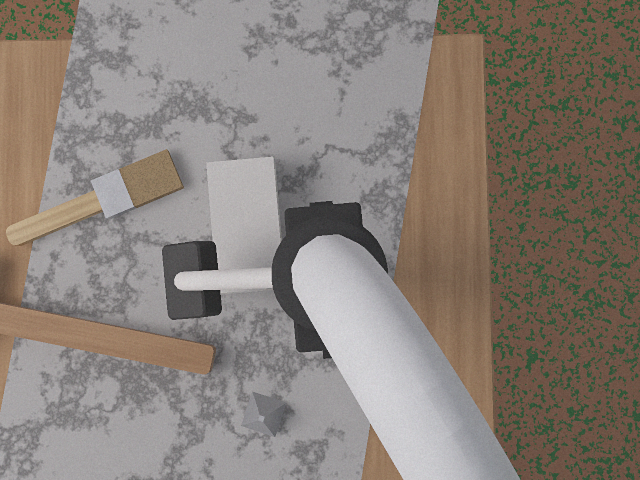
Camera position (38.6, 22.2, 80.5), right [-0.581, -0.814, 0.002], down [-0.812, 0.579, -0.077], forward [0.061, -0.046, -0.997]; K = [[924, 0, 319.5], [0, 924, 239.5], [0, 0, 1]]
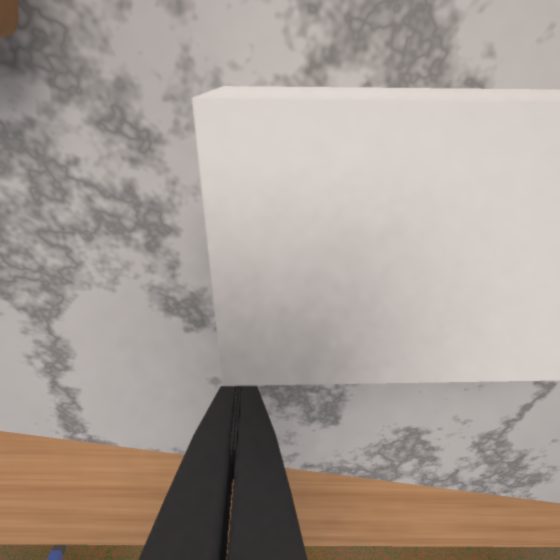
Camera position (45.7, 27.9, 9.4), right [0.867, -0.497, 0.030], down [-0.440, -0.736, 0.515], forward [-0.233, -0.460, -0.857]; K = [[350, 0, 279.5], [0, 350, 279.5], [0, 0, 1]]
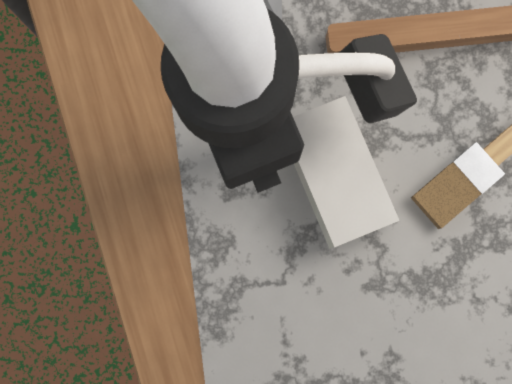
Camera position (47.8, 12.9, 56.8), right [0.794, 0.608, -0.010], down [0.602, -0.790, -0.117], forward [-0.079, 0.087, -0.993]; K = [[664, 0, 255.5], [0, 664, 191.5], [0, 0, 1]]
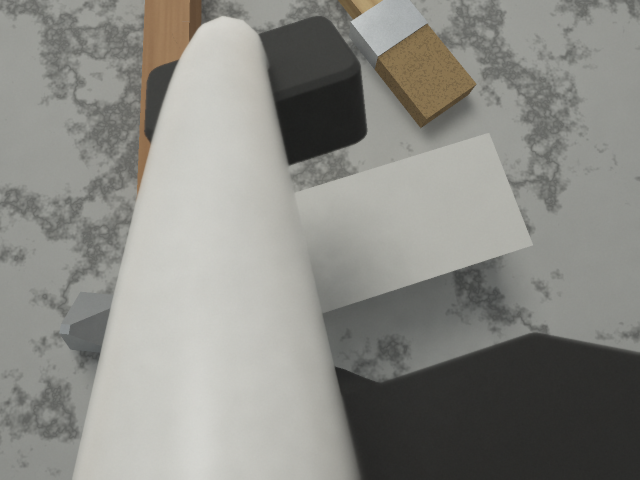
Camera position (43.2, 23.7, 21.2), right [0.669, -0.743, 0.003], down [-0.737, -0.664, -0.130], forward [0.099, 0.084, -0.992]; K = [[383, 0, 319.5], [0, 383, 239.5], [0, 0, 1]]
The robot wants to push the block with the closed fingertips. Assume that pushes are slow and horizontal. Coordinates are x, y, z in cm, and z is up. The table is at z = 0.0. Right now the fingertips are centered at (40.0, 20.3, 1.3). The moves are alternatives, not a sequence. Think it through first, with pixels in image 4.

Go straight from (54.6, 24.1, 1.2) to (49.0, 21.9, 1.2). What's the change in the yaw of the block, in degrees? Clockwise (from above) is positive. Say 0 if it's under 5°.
Center of mass: (390, 229)
Path: (452, 129) to (416, 230)
Looking along the push, its line passes 1.3 cm left of the center of mass.
Pushing on the left turns it clockwise.
Answer: 23

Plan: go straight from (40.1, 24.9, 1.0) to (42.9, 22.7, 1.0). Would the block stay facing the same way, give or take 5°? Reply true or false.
Center of mass: (390, 229)
Path: (260, 319) to (328, 307)
Looking along the push, its line passes 3.3 cm right of the center of mass.
Pushing on the right turns it counterclockwise.
Answer: false
